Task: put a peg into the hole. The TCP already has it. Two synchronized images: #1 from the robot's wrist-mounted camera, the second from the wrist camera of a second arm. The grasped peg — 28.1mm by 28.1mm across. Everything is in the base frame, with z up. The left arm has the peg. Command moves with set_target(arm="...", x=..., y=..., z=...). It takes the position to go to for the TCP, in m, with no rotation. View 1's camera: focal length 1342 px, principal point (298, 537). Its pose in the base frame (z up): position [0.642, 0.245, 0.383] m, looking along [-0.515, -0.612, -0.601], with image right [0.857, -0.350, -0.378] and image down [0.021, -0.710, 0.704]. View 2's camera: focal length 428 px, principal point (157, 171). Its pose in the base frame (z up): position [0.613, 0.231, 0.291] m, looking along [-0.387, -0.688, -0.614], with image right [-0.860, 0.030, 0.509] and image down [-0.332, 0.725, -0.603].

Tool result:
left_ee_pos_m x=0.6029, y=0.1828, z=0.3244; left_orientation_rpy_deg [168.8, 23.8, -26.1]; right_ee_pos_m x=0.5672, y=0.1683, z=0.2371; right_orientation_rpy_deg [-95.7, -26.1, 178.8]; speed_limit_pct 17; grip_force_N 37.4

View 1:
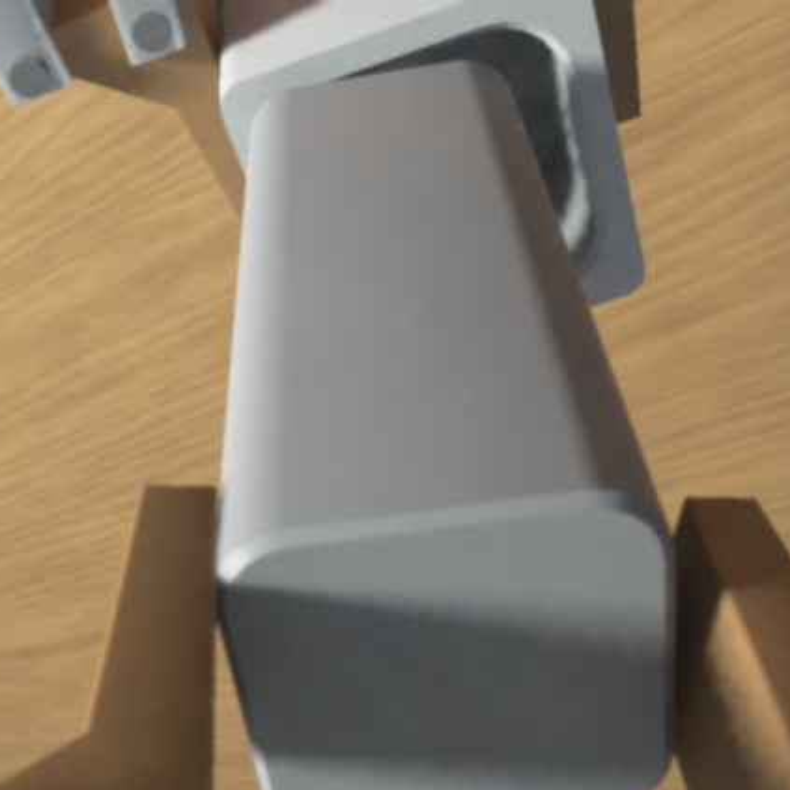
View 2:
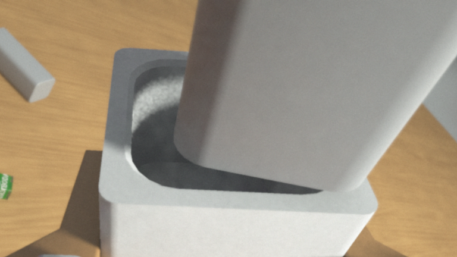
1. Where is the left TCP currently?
x=0.6029, y=0.1828, z=0.3244
